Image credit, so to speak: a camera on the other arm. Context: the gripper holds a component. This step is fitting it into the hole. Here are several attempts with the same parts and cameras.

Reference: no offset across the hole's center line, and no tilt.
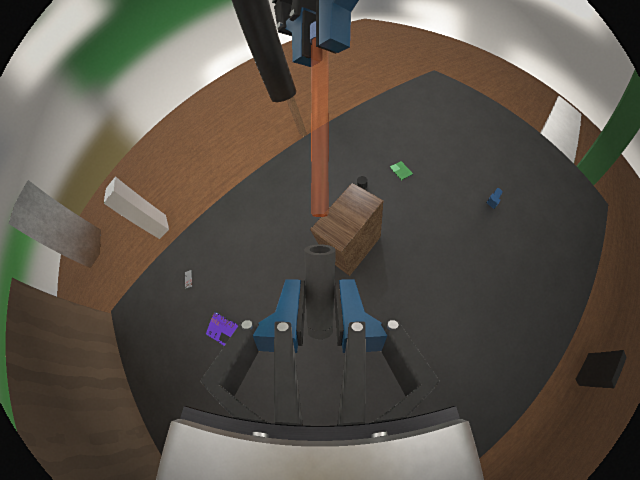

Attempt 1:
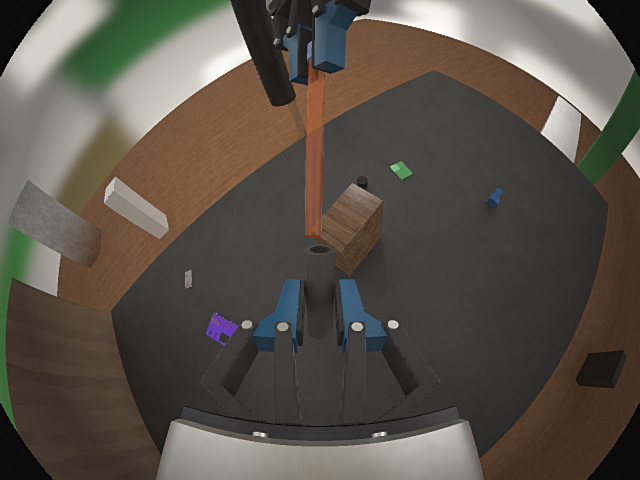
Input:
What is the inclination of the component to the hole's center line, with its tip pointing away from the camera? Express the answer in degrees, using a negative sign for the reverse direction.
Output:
-5

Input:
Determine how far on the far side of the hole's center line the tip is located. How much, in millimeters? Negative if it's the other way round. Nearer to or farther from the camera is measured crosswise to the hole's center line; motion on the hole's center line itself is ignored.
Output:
-2.6

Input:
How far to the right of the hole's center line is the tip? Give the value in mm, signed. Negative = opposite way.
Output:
-3.3

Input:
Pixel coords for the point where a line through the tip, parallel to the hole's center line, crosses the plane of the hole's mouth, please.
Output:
[313, 251]

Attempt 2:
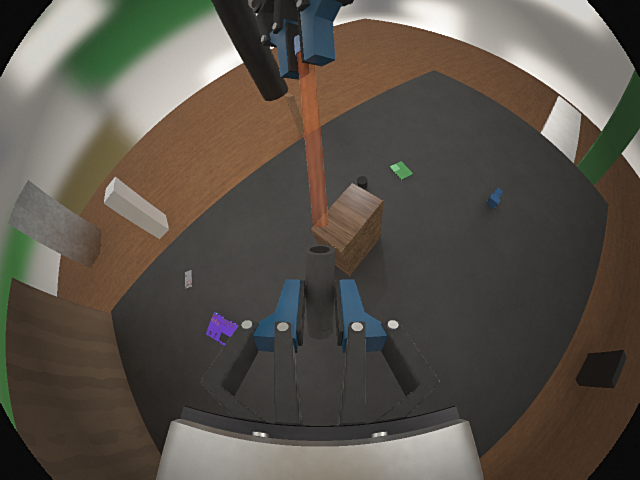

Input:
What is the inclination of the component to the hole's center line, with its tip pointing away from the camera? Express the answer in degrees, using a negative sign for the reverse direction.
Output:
+3

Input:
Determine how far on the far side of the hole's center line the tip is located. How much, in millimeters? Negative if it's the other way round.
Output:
+6.7

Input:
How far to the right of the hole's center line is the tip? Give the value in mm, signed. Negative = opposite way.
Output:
+0.4

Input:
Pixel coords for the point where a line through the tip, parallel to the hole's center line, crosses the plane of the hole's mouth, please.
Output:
[320, 245]
